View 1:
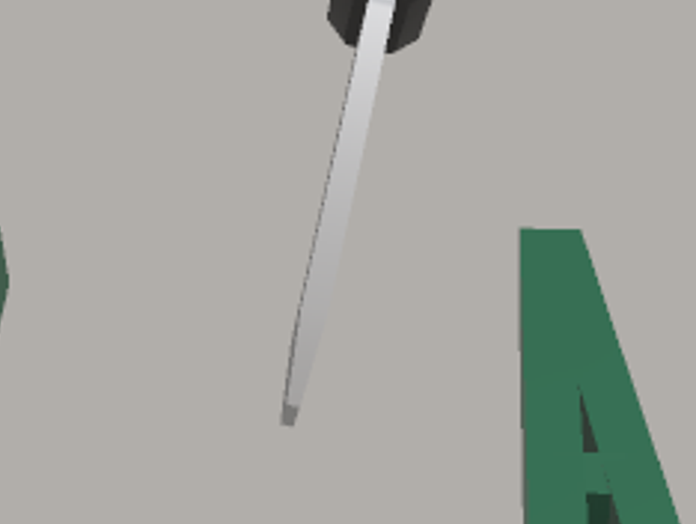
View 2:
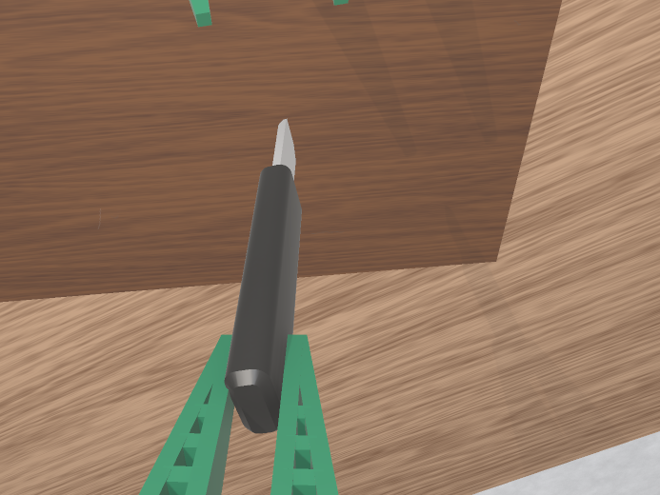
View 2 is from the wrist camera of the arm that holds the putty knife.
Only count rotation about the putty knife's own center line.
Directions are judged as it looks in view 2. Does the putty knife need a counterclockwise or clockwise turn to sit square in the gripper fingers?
Clockwise
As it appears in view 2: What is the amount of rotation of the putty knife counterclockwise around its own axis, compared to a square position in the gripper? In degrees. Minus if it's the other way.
12
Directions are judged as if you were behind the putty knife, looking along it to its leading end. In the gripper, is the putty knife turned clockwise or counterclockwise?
Counterclockwise
